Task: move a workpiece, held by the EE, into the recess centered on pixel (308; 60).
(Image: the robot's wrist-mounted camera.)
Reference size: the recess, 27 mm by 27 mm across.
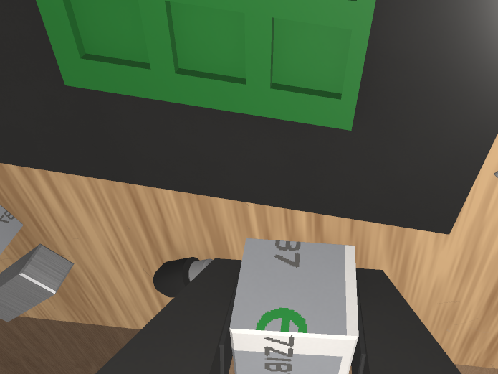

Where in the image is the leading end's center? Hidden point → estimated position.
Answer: [298, 273]

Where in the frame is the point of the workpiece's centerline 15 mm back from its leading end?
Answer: [294, 325]

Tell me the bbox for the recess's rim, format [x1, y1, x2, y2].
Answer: [270, 17, 352, 99]

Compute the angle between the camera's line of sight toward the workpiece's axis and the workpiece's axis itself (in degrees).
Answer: 53.1

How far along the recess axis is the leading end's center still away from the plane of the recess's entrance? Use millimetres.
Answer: 80 mm

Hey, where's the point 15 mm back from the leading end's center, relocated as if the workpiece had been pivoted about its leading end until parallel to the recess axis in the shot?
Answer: [288, 325]

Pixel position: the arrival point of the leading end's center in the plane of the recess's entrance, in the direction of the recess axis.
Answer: [330, 100]

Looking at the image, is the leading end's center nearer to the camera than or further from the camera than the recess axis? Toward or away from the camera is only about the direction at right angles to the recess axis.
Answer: Further

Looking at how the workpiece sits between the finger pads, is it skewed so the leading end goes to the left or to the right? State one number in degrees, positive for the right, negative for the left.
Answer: -0.3

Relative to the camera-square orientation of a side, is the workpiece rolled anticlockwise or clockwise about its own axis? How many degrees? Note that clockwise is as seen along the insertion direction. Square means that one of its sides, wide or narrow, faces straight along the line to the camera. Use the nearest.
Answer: 0.2° clockwise

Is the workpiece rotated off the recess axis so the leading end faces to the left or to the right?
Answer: Left

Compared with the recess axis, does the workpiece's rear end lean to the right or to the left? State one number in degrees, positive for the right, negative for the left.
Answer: 5.3

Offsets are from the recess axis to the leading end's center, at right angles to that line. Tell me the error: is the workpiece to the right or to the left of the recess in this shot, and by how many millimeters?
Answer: To the right, 11 millimeters

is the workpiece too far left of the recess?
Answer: no

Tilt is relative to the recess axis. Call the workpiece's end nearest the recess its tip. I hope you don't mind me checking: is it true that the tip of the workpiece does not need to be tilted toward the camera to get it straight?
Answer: No

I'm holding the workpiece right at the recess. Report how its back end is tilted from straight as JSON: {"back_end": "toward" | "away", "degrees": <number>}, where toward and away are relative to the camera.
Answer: {"back_end": "toward", "degrees": 2.1}
